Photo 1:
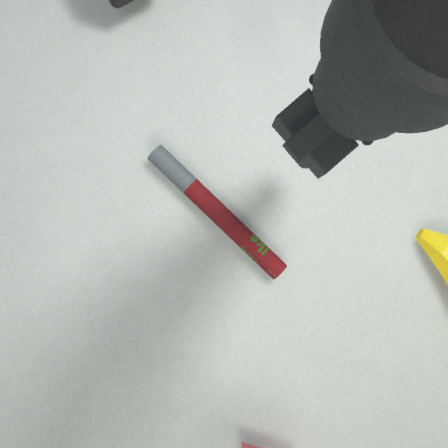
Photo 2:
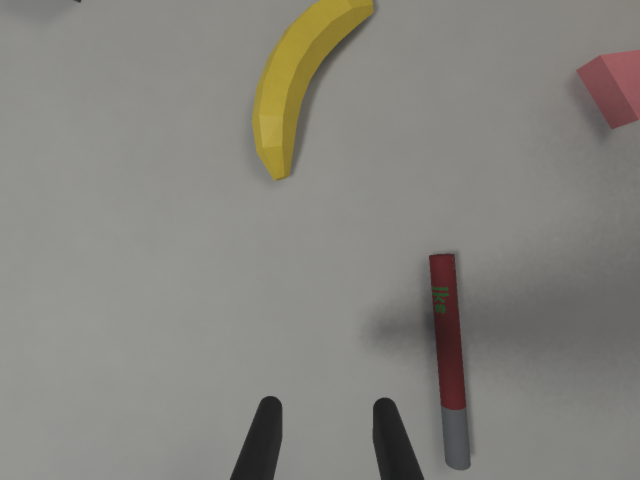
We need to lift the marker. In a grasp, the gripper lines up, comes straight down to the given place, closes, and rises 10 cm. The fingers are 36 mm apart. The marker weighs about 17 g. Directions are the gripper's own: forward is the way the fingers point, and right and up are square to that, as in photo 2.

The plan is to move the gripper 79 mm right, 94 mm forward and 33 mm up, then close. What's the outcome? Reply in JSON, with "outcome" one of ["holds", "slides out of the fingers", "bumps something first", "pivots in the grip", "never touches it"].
{"outcome": "holds"}

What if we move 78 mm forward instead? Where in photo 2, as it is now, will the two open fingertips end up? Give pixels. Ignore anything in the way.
(298, 352) and (356, 352)

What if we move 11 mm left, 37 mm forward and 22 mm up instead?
(269, 337) and (340, 338)

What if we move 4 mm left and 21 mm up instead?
(272, 370) and (361, 371)

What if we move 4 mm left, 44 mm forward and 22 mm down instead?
(286, 414) and (354, 415)
